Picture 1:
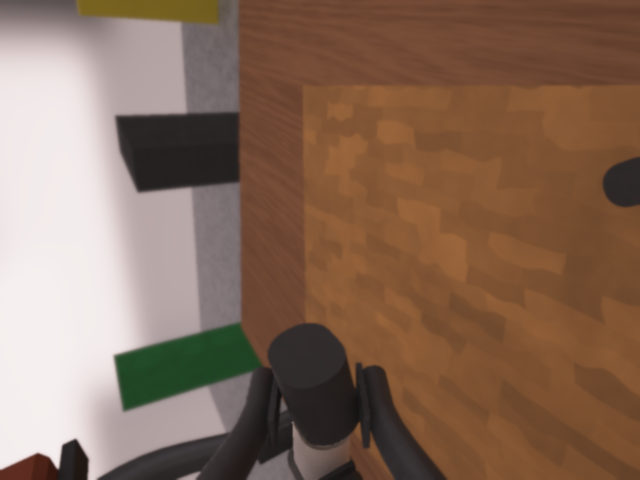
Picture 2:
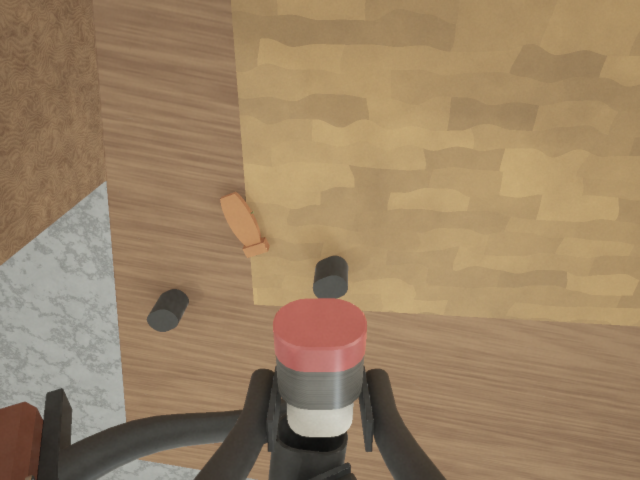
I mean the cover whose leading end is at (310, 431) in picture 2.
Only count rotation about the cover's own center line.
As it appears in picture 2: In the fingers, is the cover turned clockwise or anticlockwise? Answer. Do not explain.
Clockwise
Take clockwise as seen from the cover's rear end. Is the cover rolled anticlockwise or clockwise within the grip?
Anticlockwise
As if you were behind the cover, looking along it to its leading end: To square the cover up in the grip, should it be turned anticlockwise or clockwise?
Clockwise
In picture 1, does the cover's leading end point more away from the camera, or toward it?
Away
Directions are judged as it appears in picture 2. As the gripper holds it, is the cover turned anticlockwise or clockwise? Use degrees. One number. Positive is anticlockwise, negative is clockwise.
-29
